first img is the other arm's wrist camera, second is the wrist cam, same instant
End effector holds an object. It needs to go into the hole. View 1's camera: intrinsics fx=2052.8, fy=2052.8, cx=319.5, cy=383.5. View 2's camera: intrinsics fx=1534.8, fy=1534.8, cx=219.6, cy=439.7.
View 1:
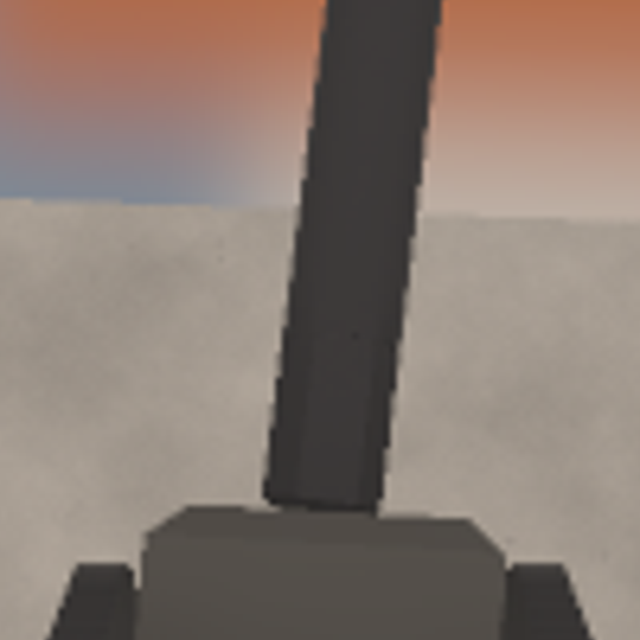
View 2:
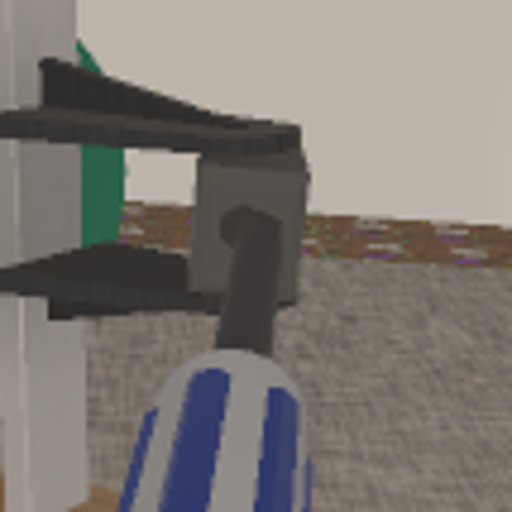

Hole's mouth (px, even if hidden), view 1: (312, 523)
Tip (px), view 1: (320, 511)
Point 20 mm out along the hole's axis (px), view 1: (335, 189)
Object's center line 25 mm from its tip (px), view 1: (372, 98)
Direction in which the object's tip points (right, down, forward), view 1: [-0.12, 0.98, -0.12]
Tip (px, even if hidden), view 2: (261, 232)
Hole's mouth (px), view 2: (242, 228)
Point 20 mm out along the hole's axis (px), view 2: (246, 265)
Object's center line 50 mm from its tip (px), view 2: (239, 365)
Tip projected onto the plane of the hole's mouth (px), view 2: (261, 230)
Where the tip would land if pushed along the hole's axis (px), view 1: (319, 531)
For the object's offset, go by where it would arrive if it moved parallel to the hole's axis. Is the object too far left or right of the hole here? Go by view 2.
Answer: right
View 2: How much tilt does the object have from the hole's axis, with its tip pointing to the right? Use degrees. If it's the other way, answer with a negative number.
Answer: 5
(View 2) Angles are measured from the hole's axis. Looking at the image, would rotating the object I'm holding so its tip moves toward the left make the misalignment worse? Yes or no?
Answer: No
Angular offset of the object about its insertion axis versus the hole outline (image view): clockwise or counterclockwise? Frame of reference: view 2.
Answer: counterclockwise
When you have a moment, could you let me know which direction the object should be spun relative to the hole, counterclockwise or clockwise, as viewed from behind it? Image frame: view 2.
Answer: Clockwise
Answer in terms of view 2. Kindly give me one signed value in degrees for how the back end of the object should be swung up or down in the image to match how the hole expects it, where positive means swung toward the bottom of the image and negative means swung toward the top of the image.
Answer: -3°
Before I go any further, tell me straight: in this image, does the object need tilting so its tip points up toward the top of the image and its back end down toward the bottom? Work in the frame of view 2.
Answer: No
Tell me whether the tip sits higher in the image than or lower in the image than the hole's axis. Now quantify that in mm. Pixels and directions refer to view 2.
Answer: Lower, 0.4 mm
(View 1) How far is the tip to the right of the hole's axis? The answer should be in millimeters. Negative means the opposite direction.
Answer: 0.4
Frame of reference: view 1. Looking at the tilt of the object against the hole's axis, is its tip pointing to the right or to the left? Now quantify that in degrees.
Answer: Left, 3 deg
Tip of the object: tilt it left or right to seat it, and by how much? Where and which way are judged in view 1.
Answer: Right by 3°
